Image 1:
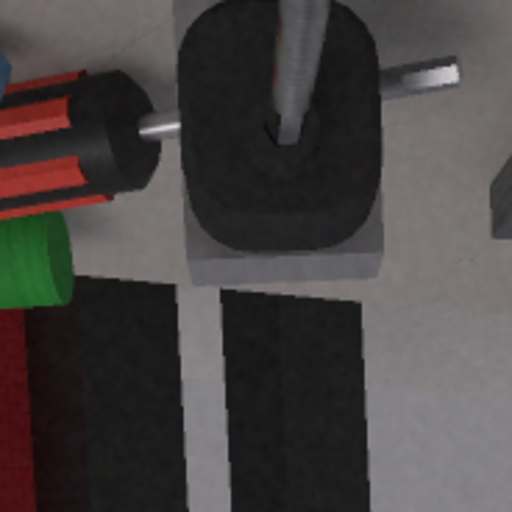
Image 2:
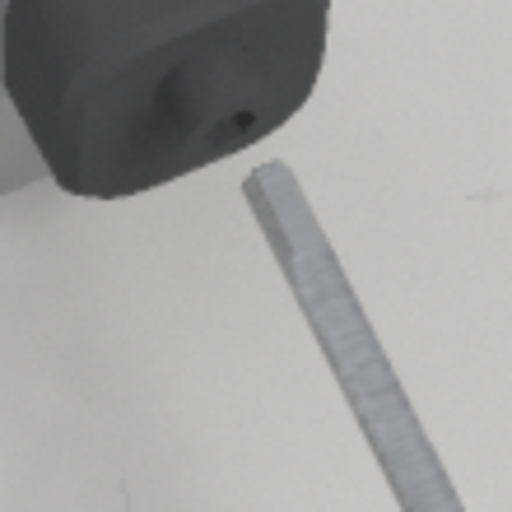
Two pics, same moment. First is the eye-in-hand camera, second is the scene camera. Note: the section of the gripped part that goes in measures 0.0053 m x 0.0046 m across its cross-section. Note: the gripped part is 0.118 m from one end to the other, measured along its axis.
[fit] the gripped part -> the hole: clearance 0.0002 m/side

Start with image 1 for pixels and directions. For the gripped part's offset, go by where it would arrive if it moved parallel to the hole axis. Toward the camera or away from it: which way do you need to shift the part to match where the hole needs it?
Away

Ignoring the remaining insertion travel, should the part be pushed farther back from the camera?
Yes.

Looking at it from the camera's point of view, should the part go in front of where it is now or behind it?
behind

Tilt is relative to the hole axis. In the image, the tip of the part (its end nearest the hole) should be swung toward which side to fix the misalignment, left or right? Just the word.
right

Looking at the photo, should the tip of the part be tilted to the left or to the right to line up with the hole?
To the right.
